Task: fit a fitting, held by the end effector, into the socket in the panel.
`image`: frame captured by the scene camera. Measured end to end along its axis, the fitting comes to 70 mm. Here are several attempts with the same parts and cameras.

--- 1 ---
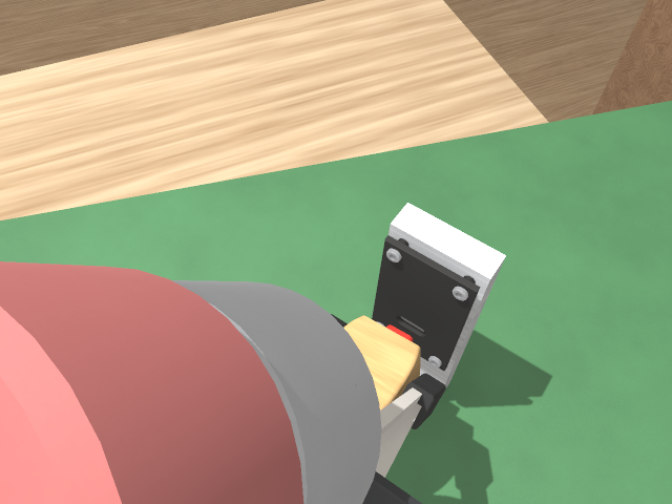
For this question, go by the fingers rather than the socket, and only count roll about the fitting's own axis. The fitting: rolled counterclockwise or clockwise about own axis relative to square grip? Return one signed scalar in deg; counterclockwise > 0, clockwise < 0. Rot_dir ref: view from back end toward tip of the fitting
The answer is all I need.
7

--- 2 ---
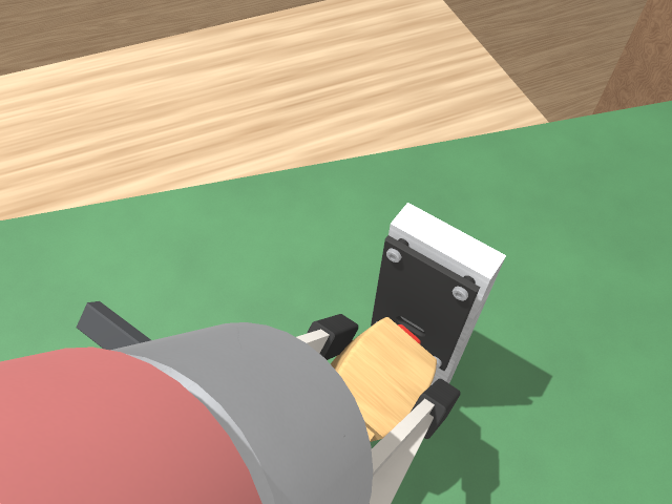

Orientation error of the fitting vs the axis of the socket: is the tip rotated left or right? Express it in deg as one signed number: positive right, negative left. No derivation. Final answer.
1

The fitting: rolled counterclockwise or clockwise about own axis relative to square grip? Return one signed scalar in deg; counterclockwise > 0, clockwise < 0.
-20

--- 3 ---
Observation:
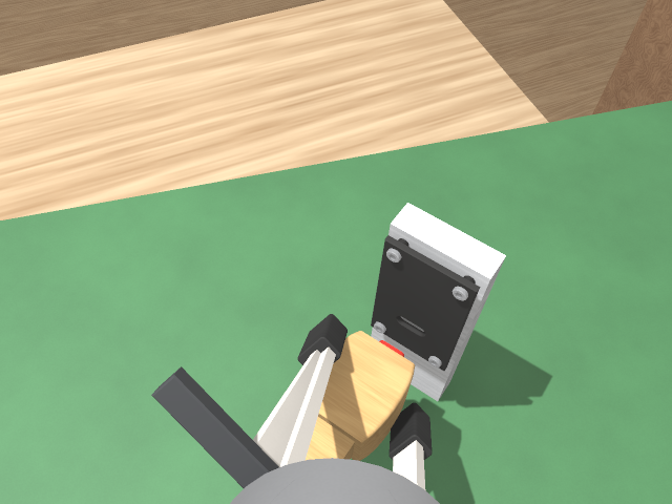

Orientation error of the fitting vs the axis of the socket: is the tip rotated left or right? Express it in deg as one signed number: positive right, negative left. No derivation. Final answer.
0

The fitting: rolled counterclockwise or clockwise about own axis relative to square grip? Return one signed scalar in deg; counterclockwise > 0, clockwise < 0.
28

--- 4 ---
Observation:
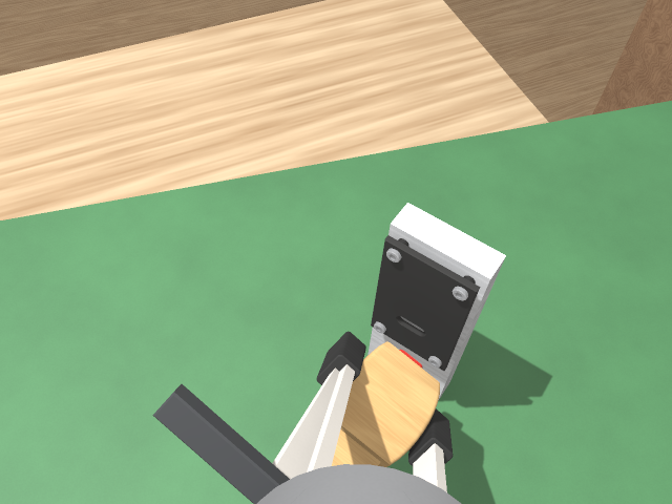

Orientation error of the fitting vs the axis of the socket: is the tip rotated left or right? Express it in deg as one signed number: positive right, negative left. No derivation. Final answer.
-1

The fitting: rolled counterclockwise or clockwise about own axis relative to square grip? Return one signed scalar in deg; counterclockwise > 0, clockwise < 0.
6

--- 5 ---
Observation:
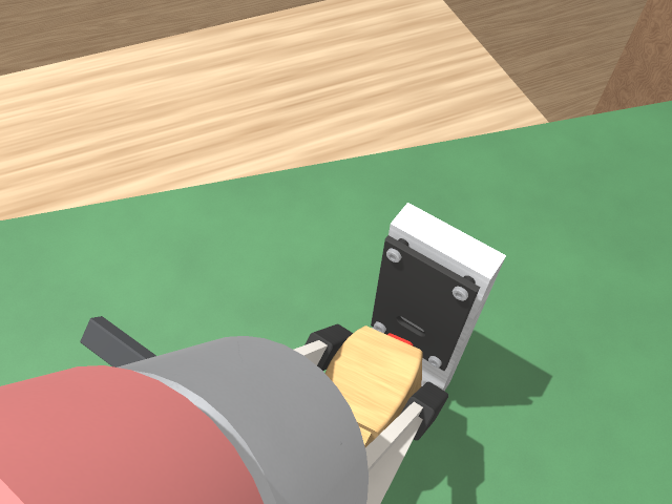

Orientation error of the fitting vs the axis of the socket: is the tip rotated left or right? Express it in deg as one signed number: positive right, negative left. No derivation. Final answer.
-5

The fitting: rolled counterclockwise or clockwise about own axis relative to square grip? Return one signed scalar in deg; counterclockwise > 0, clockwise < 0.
8

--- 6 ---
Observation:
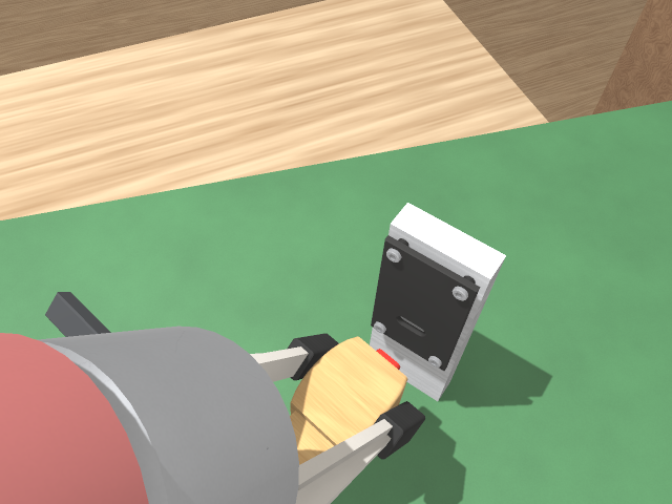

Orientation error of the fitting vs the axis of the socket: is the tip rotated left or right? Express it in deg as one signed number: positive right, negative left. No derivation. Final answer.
8

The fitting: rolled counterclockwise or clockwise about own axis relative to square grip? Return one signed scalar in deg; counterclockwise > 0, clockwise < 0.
-1

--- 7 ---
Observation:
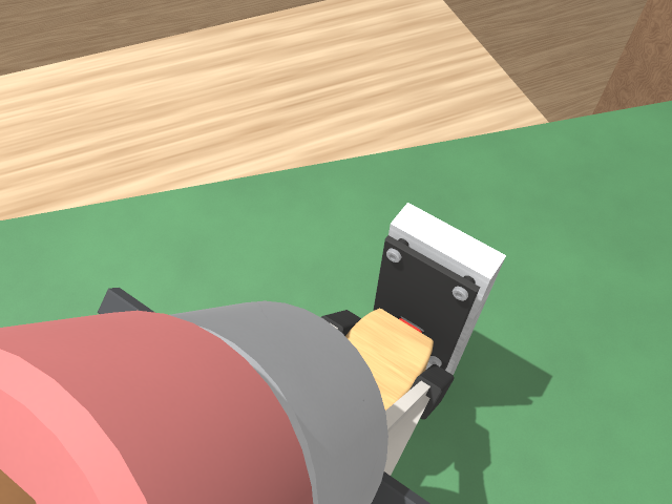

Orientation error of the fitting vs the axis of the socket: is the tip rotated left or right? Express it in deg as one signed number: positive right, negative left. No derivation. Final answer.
0

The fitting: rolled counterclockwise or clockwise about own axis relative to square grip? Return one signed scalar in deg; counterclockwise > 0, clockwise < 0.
0

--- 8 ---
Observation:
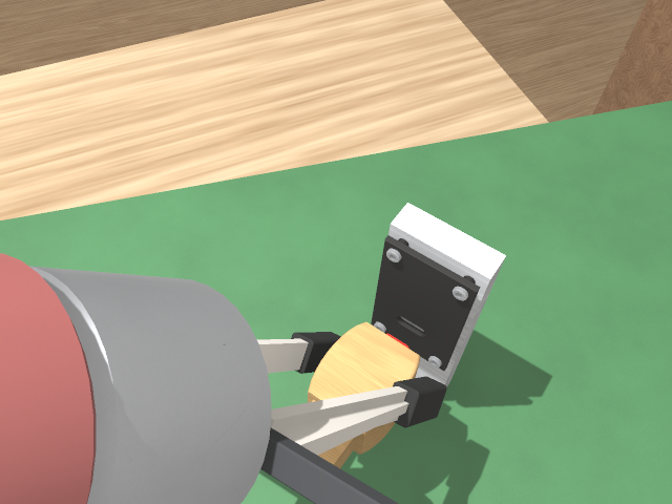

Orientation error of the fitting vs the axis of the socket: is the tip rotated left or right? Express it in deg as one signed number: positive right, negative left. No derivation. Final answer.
2

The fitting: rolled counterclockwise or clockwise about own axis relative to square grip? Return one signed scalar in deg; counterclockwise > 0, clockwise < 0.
-15
